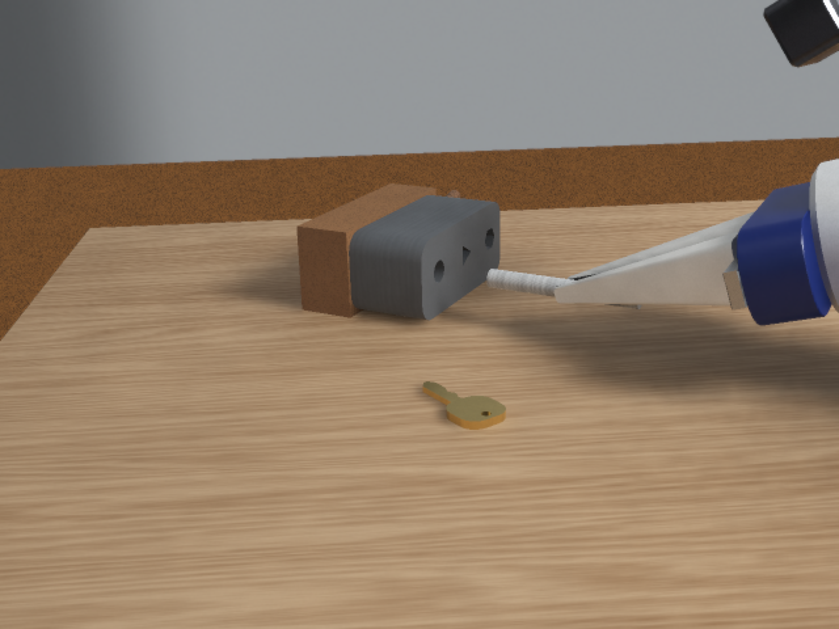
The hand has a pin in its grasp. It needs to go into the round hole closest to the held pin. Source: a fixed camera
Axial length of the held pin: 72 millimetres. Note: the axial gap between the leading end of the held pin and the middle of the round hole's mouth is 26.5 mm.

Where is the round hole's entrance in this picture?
(439, 271)
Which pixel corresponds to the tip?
(490, 278)
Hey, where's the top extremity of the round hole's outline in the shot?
(440, 260)
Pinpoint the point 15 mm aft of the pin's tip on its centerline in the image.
(520, 282)
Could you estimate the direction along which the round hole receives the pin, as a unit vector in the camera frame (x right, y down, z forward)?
[-0.89, -0.14, 0.44]
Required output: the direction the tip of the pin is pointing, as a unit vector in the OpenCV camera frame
[-0.89, -0.14, 0.44]
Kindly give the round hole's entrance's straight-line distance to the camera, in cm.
51.5 cm
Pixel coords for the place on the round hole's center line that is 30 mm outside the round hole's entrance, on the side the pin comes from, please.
(496, 279)
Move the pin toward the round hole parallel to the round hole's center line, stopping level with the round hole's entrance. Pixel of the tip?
(439, 270)
